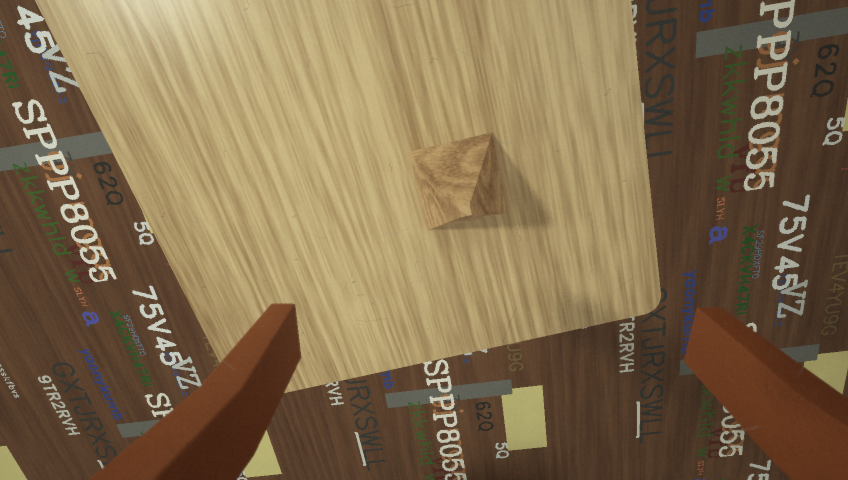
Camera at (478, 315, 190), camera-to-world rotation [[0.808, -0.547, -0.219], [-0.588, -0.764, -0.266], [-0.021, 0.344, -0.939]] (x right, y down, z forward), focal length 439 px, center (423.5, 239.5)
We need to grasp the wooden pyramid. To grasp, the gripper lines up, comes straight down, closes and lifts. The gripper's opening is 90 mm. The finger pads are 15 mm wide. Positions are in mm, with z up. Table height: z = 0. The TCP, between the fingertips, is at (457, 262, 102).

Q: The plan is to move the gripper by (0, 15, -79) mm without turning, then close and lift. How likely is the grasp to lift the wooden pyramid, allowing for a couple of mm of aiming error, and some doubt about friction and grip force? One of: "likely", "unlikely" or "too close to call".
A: likely

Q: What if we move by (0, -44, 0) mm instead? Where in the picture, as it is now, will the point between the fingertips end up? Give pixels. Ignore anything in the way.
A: (585, 454)

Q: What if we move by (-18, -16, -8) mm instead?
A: (466, 392)

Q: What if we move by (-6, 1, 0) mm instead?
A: (466, 344)

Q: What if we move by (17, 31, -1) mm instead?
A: (475, 182)
